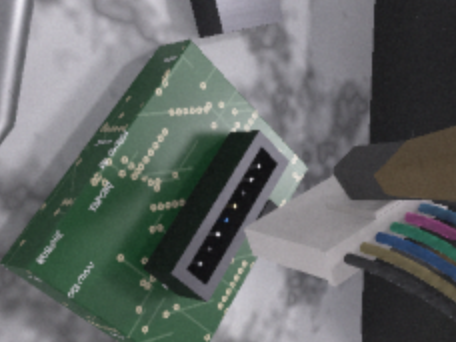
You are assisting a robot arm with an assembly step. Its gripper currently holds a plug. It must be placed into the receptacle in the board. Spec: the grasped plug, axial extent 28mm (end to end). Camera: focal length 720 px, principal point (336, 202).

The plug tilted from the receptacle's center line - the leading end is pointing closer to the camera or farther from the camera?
farther
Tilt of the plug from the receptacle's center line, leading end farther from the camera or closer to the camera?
farther
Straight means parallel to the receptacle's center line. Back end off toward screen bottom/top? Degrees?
Toward screen bottom, 6°
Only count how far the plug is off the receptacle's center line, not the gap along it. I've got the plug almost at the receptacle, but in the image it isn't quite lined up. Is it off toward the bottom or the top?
top
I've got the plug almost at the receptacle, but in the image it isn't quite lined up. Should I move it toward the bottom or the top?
bottom
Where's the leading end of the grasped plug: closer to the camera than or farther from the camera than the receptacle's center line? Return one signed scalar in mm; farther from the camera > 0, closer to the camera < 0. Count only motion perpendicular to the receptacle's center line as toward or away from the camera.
2.9
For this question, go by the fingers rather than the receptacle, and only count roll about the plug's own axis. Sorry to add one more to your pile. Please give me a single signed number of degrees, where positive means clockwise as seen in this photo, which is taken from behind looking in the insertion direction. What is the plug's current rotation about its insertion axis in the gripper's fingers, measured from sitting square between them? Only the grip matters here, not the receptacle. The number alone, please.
14
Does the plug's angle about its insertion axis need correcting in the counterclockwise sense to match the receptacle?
Yes.
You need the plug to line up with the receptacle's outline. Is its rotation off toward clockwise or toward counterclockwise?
It's off toward clockwise.
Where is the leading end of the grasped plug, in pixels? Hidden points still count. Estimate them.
(311, 203)
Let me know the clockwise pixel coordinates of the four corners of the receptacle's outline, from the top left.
(261, 146), (278, 163), (206, 285), (186, 269)
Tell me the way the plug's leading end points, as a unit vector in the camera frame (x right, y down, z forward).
[-0.65, -0.13, 0.75]
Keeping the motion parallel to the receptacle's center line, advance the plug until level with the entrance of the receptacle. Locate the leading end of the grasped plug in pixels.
(244, 200)
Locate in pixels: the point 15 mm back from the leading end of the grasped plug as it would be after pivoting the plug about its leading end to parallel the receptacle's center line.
(361, 205)
